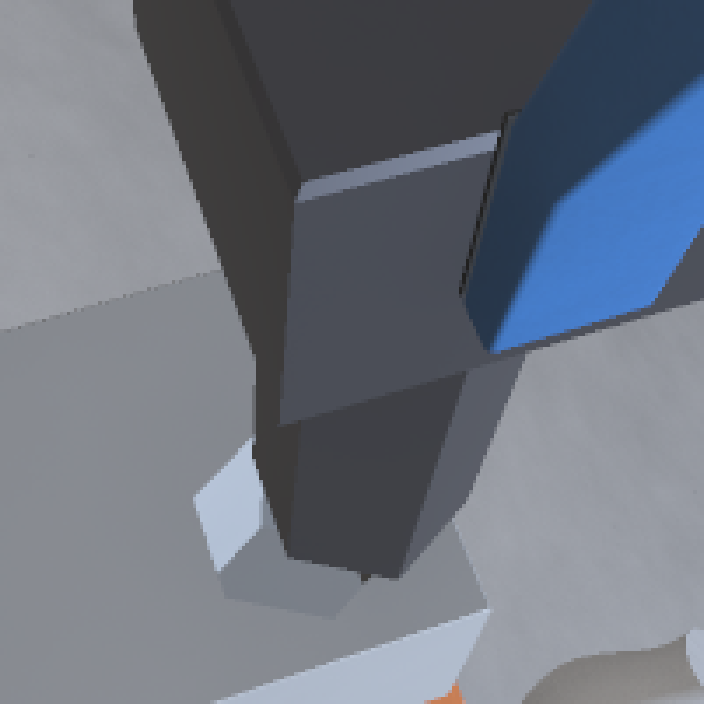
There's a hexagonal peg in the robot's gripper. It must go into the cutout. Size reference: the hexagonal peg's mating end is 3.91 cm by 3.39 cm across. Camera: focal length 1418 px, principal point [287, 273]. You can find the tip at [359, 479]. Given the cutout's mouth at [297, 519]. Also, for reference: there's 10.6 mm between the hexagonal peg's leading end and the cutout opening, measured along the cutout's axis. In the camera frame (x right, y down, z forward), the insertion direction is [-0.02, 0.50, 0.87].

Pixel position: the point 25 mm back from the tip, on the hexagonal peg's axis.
[371, 423]

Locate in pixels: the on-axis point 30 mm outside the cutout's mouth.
[302, 456]

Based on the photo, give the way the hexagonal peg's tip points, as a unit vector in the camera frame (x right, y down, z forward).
[-0.03, 0.49, 0.87]

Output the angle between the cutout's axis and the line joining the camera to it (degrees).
20

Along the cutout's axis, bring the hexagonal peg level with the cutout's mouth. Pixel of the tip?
[355, 500]

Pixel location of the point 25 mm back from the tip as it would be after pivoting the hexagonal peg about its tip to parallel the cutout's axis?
[369, 422]

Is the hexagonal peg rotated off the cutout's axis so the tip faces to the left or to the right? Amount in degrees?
1 degree left

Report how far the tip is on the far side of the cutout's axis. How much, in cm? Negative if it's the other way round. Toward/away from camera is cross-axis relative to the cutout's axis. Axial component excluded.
0.5

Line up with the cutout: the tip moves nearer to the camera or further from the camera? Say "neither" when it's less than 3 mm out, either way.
nearer

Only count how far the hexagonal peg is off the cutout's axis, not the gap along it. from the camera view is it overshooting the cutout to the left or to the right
to the right

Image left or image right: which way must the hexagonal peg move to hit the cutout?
Image left
